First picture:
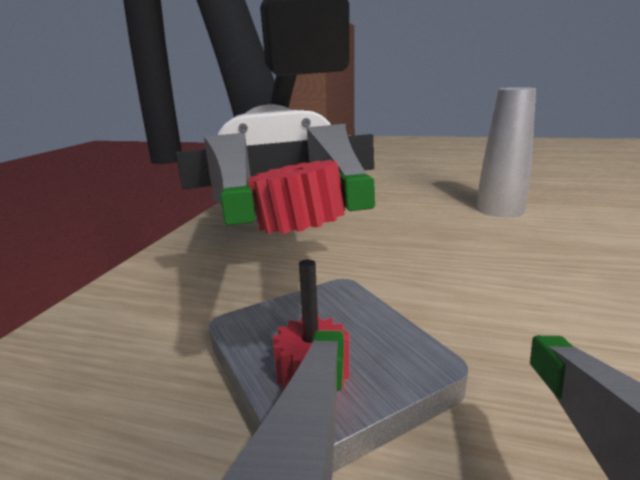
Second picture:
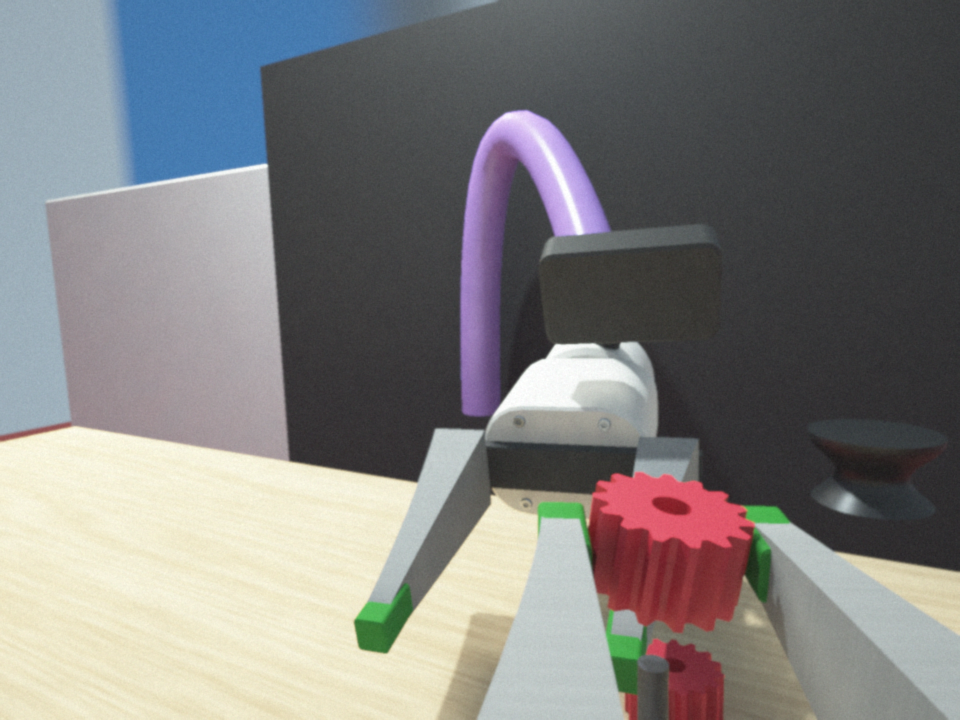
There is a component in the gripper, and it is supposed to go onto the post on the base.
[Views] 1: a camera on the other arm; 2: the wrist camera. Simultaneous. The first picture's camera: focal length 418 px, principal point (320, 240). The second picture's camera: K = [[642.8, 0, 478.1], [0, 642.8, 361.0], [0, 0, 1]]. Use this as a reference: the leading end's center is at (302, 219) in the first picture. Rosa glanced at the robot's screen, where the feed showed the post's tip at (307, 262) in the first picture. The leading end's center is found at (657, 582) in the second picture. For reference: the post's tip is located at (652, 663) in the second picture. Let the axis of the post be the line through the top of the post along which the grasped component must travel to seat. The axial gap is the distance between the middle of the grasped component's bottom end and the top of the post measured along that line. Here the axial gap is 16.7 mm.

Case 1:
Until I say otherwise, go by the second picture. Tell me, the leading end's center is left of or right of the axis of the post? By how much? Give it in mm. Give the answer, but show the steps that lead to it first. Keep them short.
Leading end at (657, 582), post at (652, 663)
Gap along the axis ≈ 16.7 mm
Pushed straight on, it lands at (656, 661)
Its miss has a component of 4.0 px right
Scale that way ≈ 5.23 px/mm
Offset = 4.0 / 5.23 = 0.8 mm
Answer: Right, 0.8 mm
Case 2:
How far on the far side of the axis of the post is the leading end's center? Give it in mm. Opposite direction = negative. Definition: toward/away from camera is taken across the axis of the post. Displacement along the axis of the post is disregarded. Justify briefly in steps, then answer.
The second picture: leading end at (657, 582), post at (652, 663)
The first picture: leading end at (302, 219), post at (307, 262)
Let g be the gap along the axis, d the offset away from the second picture's camera, and s the offset to the right in the second picture
s ≈ 0.8 mm
In the second picture it looks 14.5 mm out along the axis: 0.85 g + 0.53 d = 14.5
In the first picture it looks 14.7 mm out along the axis: 0.9 g - 0.44 d + 0.03 s = 14.7
Solving: g = 16.6 mm, d = 0.7 mm
Answer: +0.7
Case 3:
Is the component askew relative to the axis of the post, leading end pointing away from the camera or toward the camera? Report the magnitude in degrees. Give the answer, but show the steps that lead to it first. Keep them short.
If it were straight, the component would be seen about 64° from end-on
It's seen about 59° from end-on
Its tail end leans 64 - 59 = 5° toward the camera, so its leading end points away from the camera
Answer: Away, 5 deg
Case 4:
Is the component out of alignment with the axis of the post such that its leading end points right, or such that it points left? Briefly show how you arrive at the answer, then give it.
Leading end at (657, 582)
10 mm back along its center line: (665, 537)
If it were straight, that would be at (657, 534)
The difference has a component of 8.1 px right
At about 5.39 px/mm, that's 8.1 / 5.39 = 1.5 mm
Its tail end leans asin(1.5 / 10) = 9° that way, so its leading end points left
Answer: Left
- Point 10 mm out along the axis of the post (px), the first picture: (305, 236)
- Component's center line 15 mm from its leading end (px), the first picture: (293, 175)
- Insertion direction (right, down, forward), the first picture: [0.04, 0.92, 0.39]
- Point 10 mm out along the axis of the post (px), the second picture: (653, 616)
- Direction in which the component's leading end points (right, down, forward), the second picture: [-0.09, 0.96, 0.26]
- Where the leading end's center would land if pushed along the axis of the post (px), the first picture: (304, 263)
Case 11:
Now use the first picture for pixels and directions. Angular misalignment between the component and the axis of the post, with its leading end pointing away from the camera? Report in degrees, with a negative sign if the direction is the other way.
-6
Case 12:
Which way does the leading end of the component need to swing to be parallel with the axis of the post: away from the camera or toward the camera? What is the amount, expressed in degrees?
Away, 6 deg
